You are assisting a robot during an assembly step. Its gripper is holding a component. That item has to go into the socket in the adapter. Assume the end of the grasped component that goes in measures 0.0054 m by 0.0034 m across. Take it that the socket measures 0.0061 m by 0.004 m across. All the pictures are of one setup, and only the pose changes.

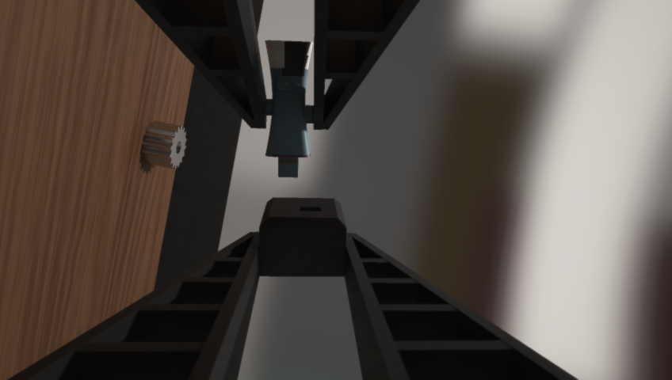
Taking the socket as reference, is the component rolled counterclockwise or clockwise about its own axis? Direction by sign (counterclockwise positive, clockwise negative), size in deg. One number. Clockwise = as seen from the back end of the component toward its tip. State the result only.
-1
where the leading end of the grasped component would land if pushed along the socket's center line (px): (288, 208)
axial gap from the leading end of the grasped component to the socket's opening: 9 mm

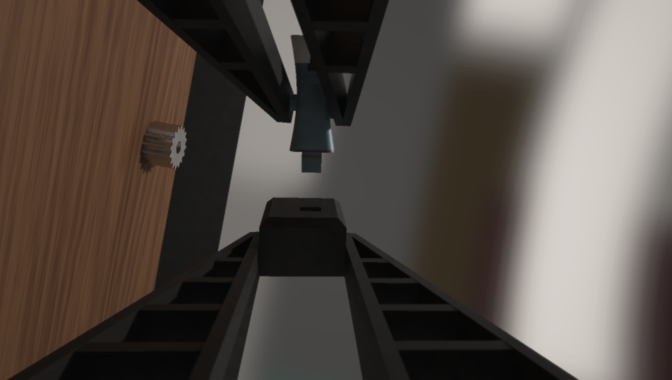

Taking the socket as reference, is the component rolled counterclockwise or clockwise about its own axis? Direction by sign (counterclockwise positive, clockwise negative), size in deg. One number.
0
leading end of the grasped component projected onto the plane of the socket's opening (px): (310, 209)
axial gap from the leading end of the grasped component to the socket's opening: 11 mm

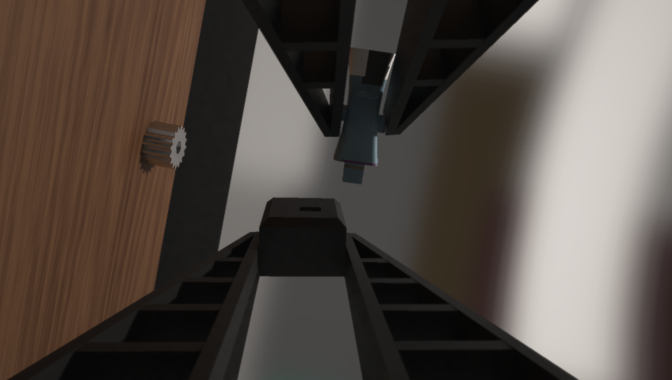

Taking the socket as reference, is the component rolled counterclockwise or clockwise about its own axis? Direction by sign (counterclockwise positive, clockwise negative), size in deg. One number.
-3
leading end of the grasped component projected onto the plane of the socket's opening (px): (350, 209)
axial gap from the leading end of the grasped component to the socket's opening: 8 mm

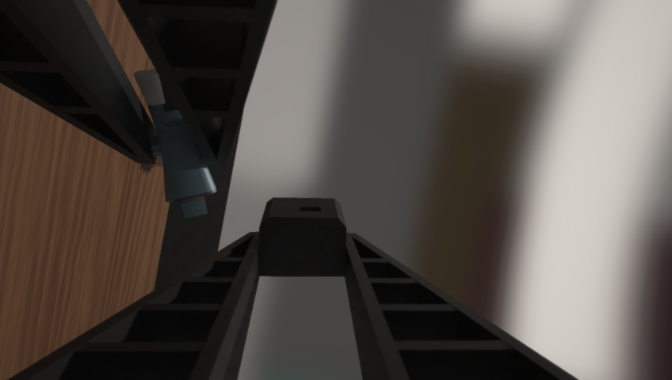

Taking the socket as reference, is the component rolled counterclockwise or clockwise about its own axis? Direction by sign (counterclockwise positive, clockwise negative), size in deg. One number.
17
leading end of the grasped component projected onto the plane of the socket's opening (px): (195, 221)
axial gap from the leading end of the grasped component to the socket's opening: 2 mm

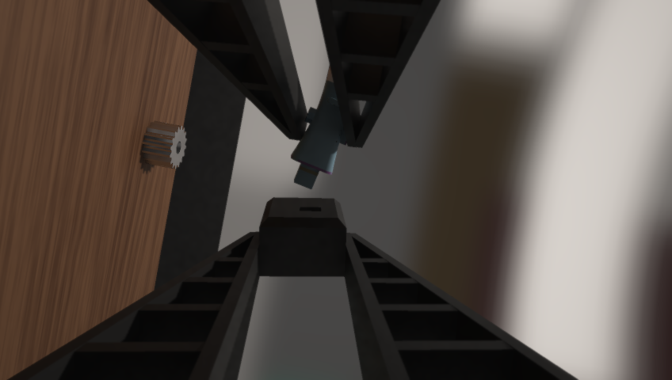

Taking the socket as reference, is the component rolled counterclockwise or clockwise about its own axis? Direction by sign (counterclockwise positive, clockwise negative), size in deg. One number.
0
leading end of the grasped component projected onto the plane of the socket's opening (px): (302, 208)
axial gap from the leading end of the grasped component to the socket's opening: 7 mm

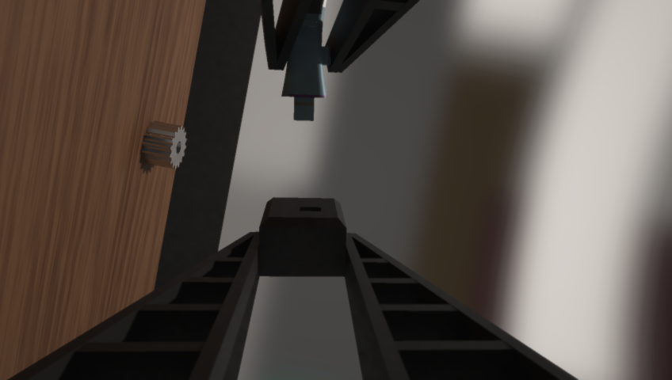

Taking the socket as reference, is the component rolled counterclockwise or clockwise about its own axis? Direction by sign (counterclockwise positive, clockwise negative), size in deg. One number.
1
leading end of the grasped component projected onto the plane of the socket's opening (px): (302, 207)
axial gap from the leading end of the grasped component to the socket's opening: 25 mm
